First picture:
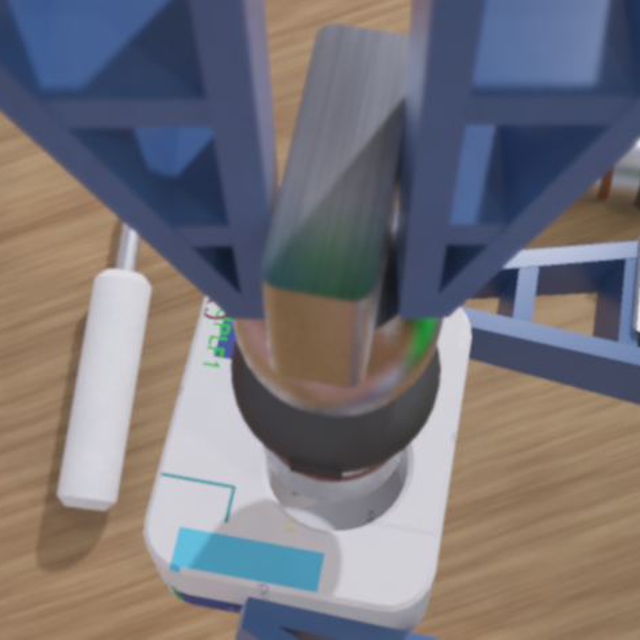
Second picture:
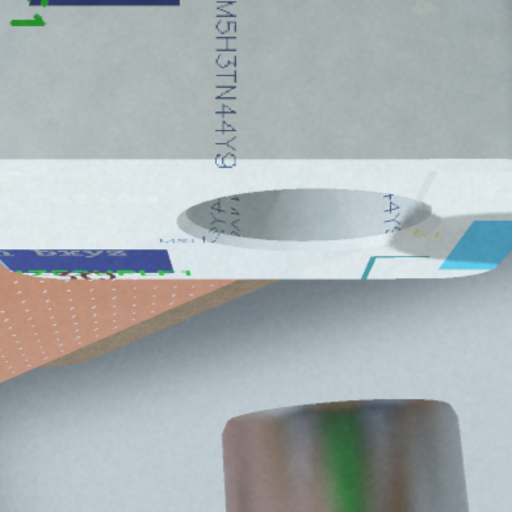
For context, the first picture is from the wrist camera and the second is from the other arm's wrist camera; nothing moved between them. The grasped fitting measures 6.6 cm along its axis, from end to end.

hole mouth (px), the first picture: (337,459)
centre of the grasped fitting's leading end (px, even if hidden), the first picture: (333,433)
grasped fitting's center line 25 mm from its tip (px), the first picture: (336,360)
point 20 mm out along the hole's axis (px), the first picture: (336,400)
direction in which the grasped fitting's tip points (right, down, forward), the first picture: [-0.01, 0.41, 0.91]
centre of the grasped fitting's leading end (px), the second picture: (338,414)
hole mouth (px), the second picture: (308,223)
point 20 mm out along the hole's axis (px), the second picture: (312,498)
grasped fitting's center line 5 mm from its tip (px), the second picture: (344,486)
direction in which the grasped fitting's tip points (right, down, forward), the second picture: [-0.07, -0.95, 0.32]
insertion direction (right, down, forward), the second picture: [0.00, -0.96, 0.29]
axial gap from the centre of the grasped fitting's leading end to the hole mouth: 14.2 mm
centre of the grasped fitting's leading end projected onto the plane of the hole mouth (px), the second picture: (334,223)
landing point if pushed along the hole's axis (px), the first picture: (334,473)
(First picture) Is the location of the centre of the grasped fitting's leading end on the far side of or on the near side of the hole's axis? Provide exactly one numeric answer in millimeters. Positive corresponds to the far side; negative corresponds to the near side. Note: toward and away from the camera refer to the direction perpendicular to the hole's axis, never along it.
-1.9
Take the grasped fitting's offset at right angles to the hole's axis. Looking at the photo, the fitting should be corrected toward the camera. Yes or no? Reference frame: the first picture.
No
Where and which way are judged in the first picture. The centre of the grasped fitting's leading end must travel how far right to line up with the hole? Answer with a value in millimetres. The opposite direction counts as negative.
0.4
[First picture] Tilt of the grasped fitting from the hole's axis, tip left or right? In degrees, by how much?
1° left
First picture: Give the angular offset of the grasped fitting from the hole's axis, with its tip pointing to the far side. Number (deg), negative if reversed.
4
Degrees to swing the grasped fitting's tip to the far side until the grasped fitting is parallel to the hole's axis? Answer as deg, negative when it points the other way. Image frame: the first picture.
-4
